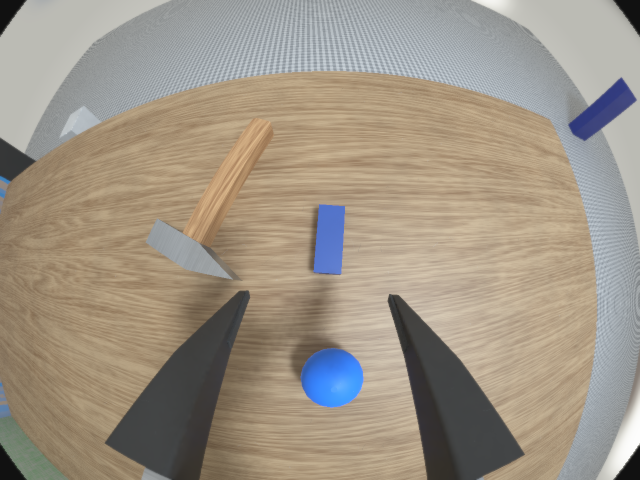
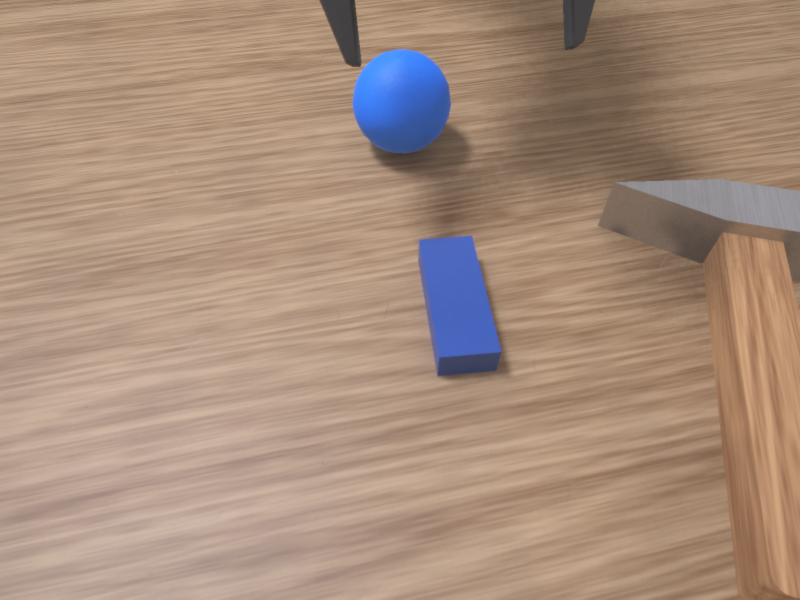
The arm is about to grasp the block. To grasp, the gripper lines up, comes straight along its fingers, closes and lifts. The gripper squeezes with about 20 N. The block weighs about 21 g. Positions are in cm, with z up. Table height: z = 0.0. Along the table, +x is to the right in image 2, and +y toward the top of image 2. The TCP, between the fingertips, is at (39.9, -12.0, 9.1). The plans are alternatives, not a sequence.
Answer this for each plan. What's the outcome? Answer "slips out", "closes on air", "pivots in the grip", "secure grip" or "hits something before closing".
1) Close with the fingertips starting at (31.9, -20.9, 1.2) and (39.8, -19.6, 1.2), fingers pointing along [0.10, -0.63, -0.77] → hits something before closing
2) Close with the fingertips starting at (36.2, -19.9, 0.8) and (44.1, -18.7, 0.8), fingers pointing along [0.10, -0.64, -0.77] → secure grip
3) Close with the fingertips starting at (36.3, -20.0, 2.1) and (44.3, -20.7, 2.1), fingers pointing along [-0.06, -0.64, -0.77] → closes on air
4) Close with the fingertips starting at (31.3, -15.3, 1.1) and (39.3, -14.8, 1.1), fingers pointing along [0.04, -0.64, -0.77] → hits something before closing
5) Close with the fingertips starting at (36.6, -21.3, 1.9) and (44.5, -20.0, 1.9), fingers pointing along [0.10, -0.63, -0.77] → closes on air
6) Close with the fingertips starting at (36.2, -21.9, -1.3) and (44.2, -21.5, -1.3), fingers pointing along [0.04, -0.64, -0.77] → hits something before closing
